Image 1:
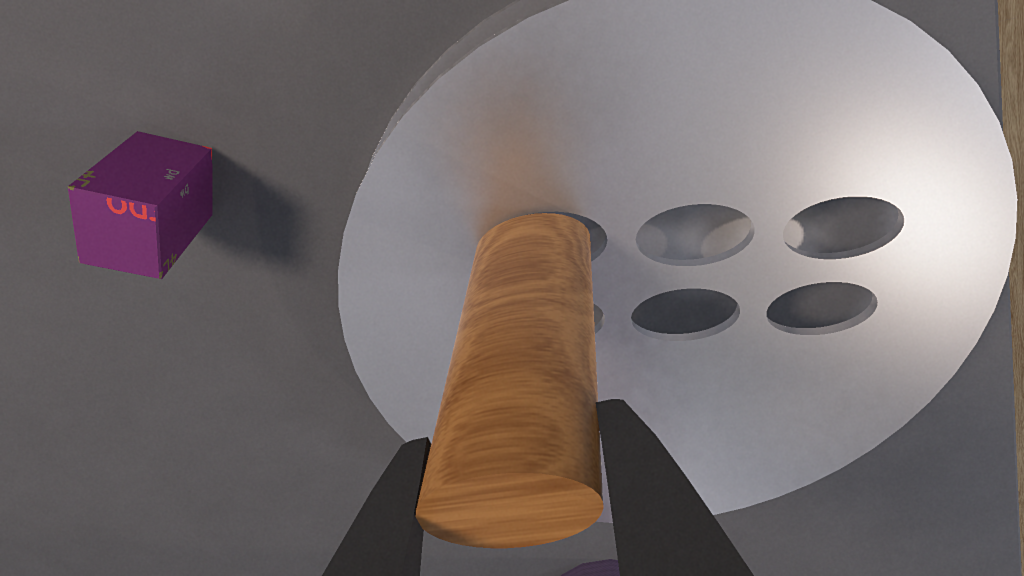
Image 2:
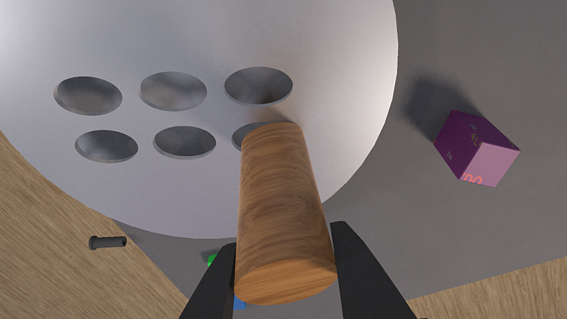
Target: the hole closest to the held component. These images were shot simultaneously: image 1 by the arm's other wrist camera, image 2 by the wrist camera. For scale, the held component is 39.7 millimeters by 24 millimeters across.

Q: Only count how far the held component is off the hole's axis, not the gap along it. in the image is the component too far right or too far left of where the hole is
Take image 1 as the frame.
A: too far left
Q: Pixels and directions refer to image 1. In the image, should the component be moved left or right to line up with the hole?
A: Right
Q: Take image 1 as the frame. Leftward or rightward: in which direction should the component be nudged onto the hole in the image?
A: Rightward
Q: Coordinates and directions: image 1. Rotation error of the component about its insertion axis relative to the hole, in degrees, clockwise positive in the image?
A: -13
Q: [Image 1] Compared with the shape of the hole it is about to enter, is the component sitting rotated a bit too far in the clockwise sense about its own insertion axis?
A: No
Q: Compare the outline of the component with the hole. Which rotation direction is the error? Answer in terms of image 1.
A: Counterclockwise
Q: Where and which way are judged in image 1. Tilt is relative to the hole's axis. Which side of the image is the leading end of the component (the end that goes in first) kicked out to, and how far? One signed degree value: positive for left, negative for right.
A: -4°
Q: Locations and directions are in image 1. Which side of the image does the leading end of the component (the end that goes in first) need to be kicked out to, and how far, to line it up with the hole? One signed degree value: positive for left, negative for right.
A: 4°
